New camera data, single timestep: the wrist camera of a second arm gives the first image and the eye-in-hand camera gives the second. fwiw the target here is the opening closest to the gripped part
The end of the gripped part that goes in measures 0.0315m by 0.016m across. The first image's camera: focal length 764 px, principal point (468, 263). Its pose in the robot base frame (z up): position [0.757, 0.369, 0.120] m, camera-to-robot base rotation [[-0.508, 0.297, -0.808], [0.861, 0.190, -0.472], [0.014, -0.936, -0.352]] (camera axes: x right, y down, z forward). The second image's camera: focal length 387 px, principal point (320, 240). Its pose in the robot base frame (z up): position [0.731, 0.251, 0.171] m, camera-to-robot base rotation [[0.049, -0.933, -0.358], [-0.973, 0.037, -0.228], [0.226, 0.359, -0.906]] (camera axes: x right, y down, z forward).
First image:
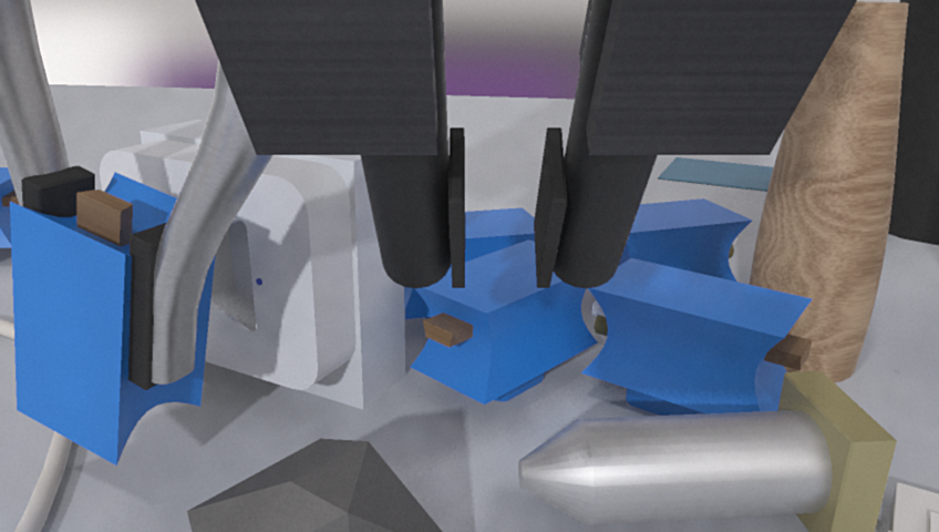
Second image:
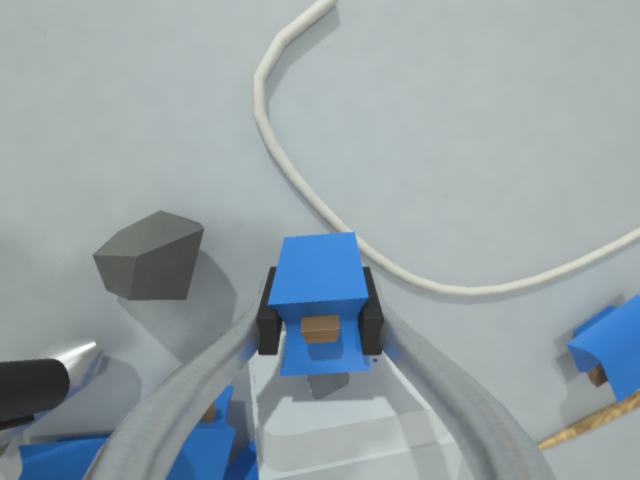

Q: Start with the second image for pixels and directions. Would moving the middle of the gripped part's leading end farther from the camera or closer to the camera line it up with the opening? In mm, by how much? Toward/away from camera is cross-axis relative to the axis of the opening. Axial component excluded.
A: Farther, 3 mm
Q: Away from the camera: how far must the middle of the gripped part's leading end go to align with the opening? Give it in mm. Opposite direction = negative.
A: 3
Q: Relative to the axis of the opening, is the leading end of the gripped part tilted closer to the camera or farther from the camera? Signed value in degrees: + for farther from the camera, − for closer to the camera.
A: 1.1
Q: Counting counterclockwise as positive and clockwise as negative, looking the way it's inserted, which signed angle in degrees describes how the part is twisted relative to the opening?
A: -13.5°
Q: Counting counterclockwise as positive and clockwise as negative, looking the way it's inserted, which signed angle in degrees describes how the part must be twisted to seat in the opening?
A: 13.5°
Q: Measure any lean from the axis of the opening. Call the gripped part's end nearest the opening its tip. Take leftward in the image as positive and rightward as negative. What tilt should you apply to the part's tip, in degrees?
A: 5.1°
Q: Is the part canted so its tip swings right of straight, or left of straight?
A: Right
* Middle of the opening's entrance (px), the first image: (227, 273)
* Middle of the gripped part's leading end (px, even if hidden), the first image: (187, 280)
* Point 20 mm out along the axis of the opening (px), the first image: (170, 298)
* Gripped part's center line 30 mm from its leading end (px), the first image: (94, 325)
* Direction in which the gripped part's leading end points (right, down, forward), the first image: [0.38, -0.32, 0.86]
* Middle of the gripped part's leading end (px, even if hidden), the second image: (327, 345)
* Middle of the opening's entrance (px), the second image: (325, 368)
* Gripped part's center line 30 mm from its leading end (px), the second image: (320, 280)
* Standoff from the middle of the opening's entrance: 14 mm
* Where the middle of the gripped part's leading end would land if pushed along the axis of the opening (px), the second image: (326, 373)
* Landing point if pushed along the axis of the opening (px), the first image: (226, 263)
